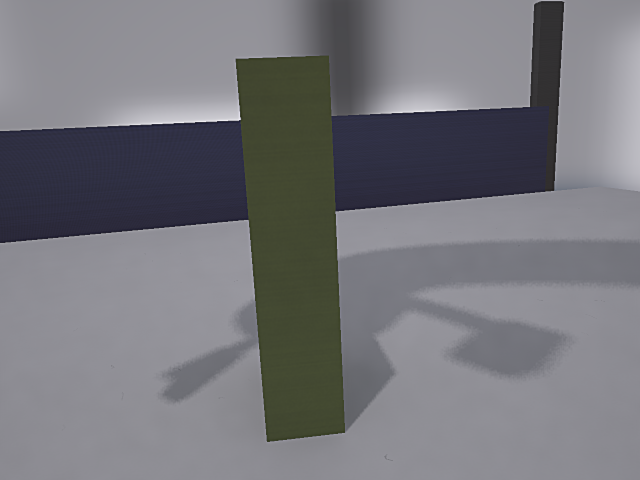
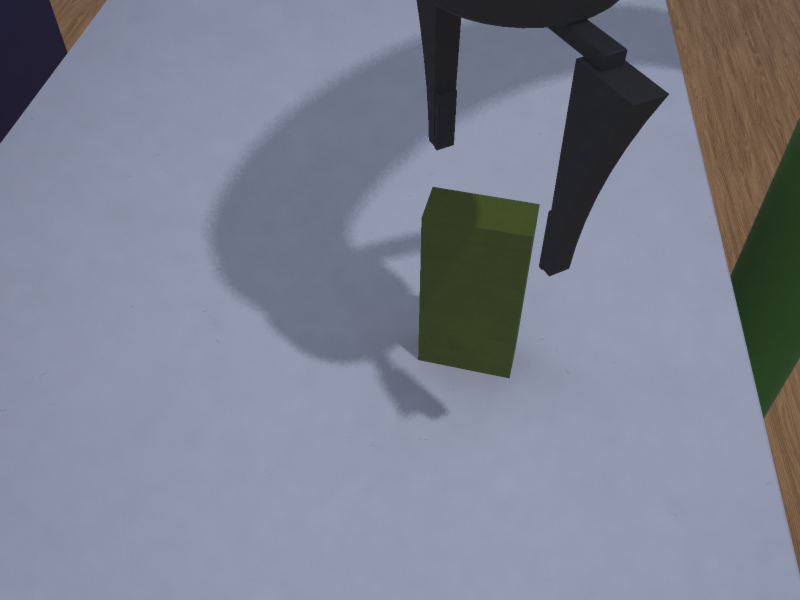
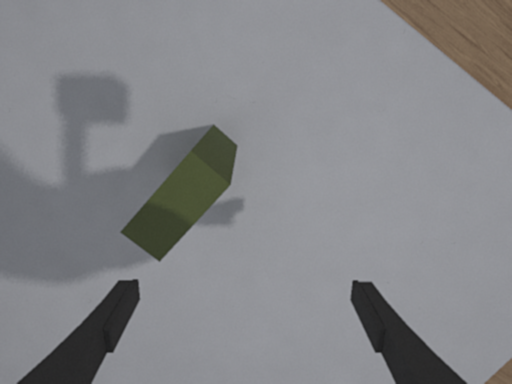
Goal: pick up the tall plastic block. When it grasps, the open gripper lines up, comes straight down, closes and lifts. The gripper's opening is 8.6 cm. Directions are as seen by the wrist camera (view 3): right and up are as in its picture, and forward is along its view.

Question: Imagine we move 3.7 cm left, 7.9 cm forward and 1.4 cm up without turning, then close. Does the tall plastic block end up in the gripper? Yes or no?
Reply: No
